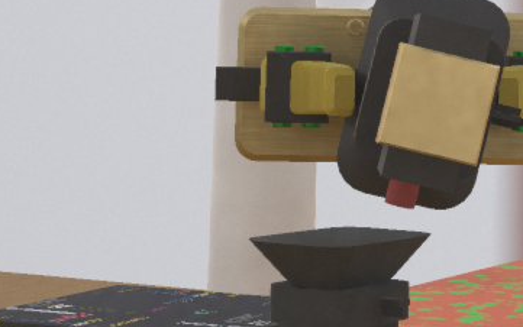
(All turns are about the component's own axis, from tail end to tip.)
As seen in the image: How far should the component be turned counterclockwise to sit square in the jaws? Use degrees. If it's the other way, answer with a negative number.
12.3
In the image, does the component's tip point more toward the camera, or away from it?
toward
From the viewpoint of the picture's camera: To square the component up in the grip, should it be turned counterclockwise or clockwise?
counterclockwise
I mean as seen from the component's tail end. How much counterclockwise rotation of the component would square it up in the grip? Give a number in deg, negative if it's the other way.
-12.3
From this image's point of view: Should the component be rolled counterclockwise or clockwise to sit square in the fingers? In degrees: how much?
12.3° counterclockwise
